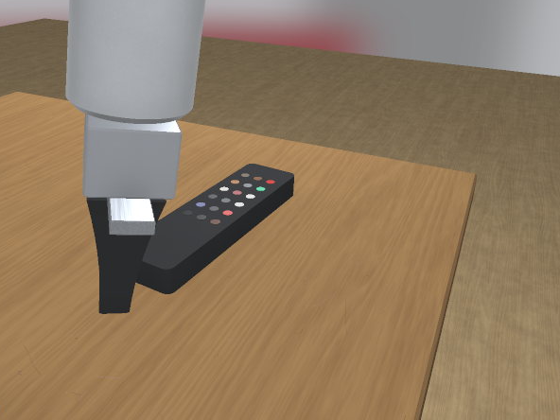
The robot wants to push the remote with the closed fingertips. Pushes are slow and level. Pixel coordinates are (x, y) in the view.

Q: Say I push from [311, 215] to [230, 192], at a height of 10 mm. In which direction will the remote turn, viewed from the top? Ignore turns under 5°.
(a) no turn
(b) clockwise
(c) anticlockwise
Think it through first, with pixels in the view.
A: In the view, it goes mostly left.
The center of mass is at [217, 217].
The push's line passes above the center of mass.
Pushing left, above the center of mass, turns it counterclockwise.
Answer: c
